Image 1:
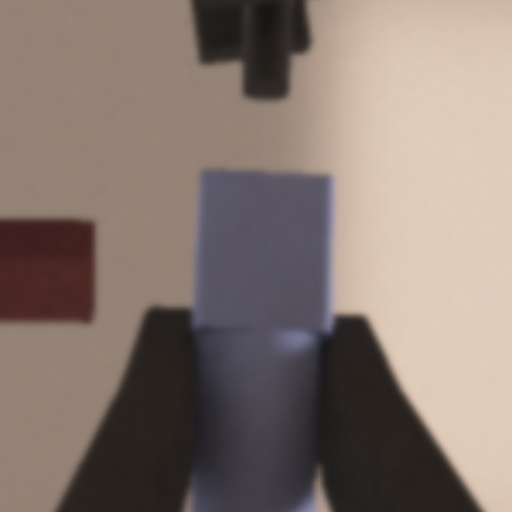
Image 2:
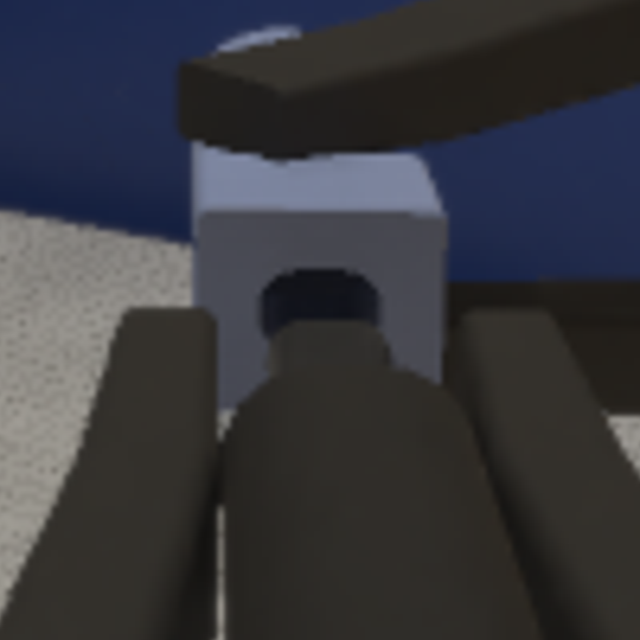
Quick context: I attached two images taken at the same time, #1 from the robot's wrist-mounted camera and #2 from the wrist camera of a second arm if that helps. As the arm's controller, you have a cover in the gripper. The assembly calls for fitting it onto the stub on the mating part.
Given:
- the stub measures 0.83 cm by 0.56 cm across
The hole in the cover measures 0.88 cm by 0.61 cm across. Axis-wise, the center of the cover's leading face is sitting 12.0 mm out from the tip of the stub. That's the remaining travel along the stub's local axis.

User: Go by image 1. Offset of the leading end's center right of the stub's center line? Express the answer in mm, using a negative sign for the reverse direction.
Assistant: 0.0

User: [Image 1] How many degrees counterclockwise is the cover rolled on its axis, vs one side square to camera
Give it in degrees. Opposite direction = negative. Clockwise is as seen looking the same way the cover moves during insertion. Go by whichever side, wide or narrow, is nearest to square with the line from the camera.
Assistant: -4

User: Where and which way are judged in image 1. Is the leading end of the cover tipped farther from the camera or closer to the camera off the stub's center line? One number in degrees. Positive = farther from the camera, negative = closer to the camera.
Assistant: 0
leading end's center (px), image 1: (262, 188)
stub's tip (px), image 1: (265, 91)
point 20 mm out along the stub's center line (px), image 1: (260, 255)
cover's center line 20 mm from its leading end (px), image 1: (257, 357)
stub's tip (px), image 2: (328, 360)
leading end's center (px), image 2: (319, 311)
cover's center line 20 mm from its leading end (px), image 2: (307, 242)
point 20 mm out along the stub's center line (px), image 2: (314, 282)
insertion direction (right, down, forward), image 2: [0.07, 0.18, -0.98]
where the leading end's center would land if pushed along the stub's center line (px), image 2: (328, 360)
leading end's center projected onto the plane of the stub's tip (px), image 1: (265, 91)
